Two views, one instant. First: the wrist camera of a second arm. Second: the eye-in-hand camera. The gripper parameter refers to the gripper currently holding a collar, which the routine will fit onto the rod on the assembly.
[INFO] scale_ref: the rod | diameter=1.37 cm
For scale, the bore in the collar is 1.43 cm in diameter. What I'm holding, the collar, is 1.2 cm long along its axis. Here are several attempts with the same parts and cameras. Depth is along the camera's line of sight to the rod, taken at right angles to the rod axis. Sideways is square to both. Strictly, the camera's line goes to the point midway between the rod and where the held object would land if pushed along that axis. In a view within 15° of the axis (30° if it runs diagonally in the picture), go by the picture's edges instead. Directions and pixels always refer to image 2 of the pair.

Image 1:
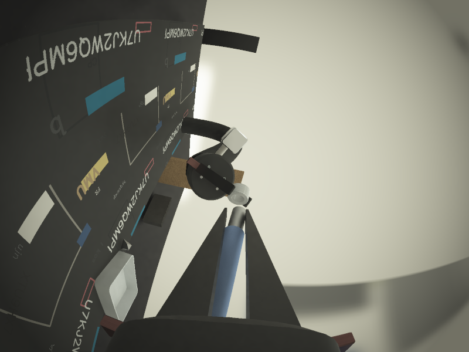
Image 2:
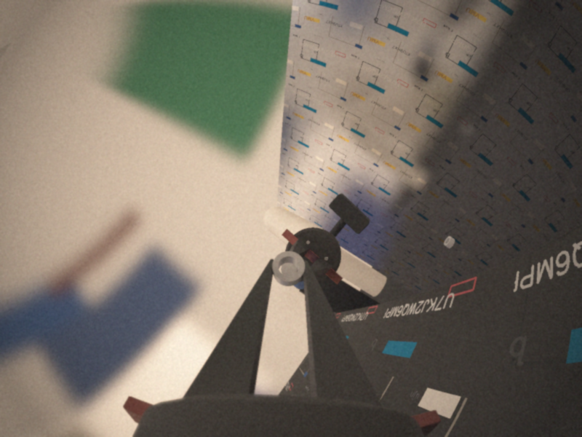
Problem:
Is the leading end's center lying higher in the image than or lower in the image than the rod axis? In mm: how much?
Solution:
5.4 mm lower

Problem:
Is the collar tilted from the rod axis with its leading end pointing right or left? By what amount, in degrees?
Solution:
8.4 deg left

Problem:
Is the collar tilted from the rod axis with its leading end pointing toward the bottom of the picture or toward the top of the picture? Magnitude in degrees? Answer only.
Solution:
10.6 deg down

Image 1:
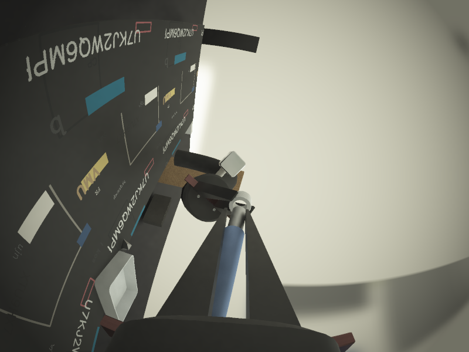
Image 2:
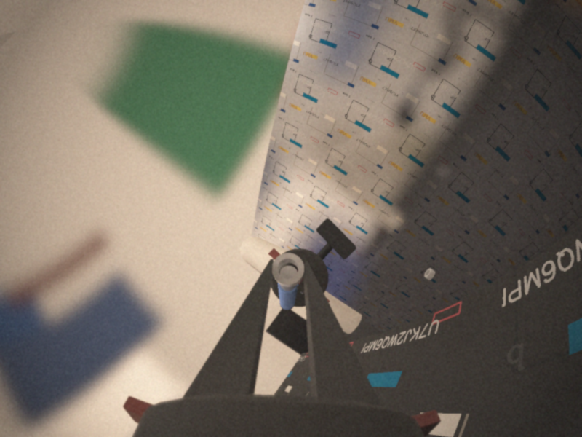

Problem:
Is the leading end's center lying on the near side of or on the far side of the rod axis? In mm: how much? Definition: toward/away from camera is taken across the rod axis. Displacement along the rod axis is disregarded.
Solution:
1.5 mm to the near side

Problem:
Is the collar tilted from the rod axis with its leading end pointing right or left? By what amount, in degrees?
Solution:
3.3 deg right

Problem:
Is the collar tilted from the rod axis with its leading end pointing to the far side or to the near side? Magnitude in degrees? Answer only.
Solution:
8.0 deg to the far side

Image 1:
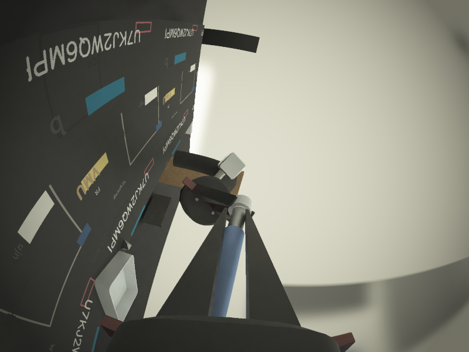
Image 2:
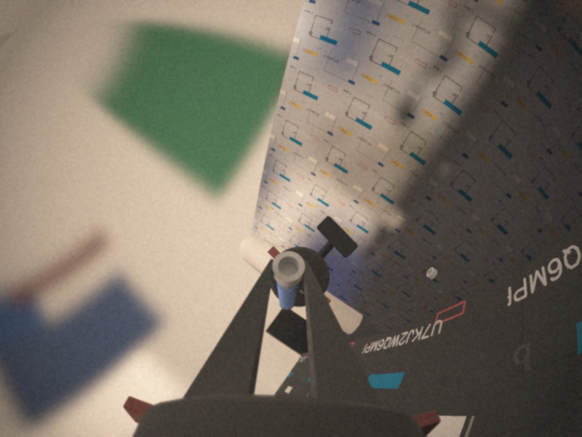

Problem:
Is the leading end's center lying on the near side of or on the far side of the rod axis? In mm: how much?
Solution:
0.0 mm

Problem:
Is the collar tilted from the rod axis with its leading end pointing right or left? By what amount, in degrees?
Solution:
0.0 deg

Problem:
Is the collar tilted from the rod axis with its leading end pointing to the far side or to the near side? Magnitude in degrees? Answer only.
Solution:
0.0 deg

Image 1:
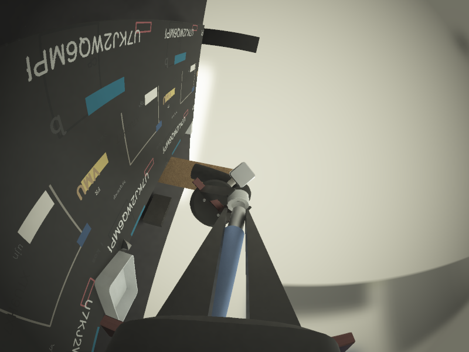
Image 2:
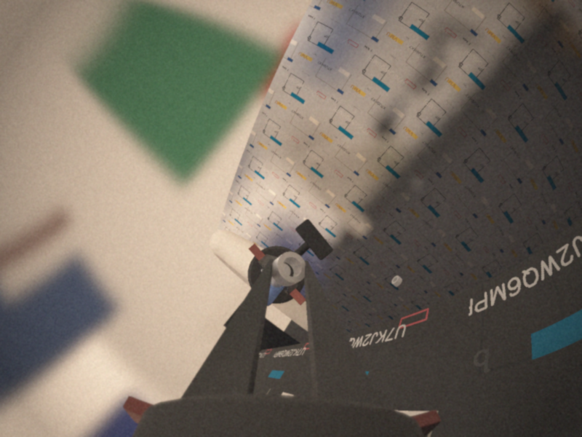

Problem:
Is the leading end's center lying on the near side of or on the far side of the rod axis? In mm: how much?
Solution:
4.1 mm to the near side

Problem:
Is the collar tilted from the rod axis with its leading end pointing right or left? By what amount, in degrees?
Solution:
12.4 deg left

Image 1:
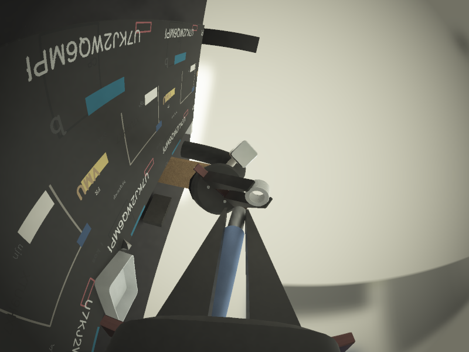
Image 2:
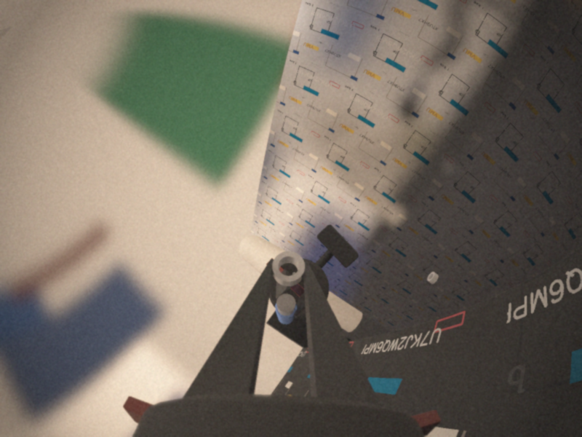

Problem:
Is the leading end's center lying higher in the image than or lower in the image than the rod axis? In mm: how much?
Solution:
22.6 mm higher

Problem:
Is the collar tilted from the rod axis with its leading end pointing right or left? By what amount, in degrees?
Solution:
0.2 deg left

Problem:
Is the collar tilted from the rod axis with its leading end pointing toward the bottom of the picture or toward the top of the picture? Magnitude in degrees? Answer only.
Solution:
2.8 deg down
